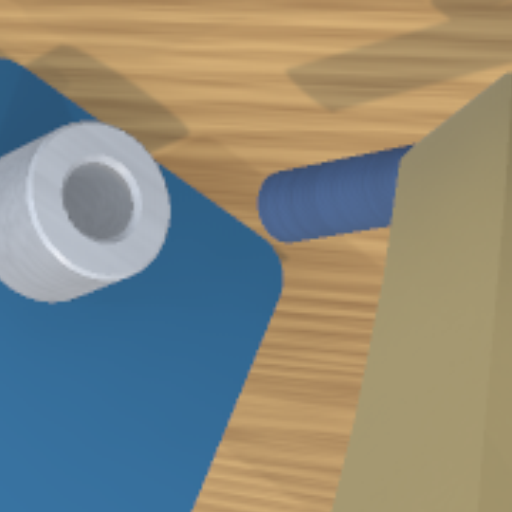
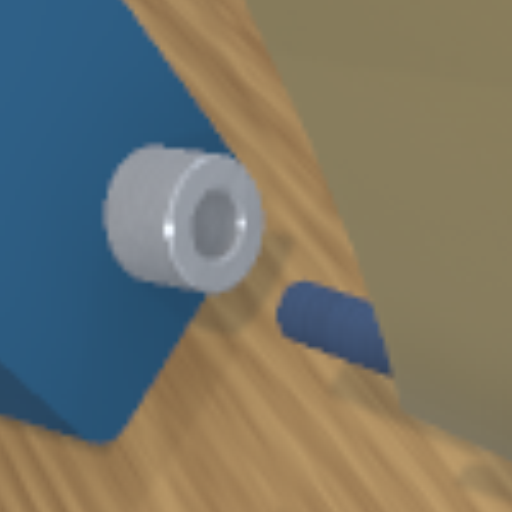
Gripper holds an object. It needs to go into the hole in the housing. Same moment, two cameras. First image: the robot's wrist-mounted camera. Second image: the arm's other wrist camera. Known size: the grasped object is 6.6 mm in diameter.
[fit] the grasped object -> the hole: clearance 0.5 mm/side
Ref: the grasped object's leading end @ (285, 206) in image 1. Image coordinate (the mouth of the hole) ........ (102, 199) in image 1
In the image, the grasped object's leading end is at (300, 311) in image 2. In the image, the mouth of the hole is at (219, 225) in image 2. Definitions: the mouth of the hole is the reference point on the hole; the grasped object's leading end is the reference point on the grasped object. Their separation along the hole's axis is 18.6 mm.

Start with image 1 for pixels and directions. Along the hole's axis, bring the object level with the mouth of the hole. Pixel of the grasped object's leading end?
(174, 251)
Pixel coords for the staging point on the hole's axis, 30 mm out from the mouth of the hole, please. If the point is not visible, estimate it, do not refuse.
(284, 117)
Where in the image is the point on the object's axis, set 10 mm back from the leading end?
(360, 193)
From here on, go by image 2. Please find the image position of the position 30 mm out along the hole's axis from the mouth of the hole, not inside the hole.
(421, 260)
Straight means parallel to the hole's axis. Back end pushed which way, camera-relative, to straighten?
Away from the camera.
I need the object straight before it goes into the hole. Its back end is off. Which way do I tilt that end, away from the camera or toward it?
Away from the camera.
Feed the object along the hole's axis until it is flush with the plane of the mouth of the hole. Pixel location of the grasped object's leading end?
(180, 286)
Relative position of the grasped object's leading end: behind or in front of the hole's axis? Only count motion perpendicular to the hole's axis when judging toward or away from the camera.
In front
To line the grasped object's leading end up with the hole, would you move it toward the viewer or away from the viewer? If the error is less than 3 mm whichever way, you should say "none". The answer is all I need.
Away
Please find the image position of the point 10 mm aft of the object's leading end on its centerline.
(363, 333)
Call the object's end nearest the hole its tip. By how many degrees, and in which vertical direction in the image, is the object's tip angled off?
5° up
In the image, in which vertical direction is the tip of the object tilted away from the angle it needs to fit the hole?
Up
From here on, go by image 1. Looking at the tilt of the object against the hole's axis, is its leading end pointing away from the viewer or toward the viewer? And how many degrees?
2° toward
